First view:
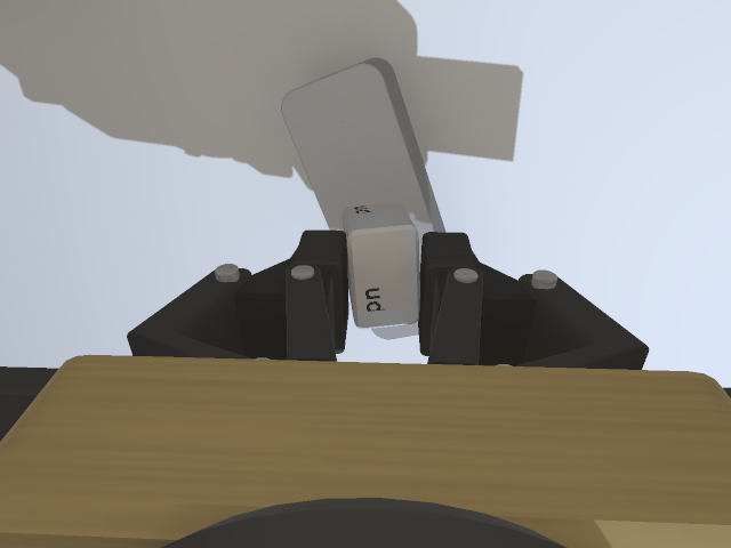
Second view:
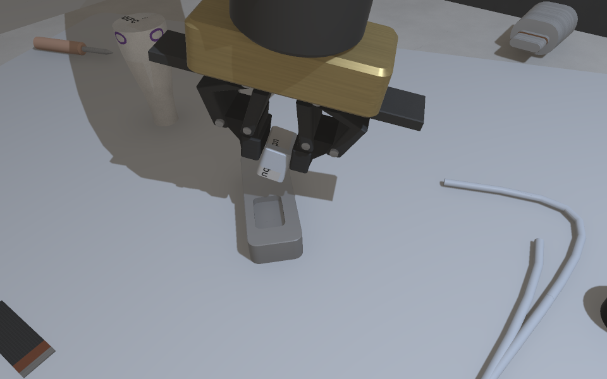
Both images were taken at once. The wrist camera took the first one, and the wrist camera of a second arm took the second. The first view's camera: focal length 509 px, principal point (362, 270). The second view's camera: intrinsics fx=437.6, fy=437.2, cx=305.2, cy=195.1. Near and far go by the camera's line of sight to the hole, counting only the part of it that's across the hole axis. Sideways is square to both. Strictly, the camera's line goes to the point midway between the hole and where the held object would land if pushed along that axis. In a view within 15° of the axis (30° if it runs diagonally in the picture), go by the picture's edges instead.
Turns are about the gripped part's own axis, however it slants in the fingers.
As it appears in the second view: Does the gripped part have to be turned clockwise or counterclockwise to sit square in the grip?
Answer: clockwise
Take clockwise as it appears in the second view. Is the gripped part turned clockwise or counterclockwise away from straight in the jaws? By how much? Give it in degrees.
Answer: counterclockwise, 4 deg
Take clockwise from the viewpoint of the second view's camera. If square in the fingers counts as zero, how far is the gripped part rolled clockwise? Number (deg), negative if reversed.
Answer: -4
